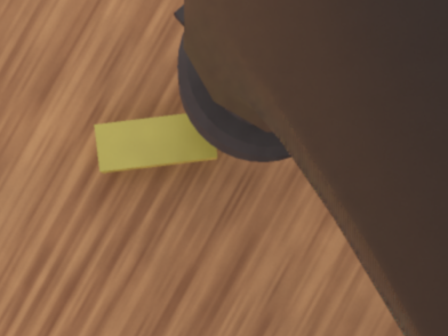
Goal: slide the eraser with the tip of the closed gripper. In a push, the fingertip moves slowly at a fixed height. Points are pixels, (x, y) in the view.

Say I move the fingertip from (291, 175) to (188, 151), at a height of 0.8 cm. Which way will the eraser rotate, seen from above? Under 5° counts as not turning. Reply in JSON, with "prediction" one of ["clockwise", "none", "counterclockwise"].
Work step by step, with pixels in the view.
In the view, it goes mostly left.
The center of mass is at (156, 142).
The push's line passes through the center of mass.
Pushing left, through the center of mass, slides it with almost no turn.
Answer: {"prediction": "none"}
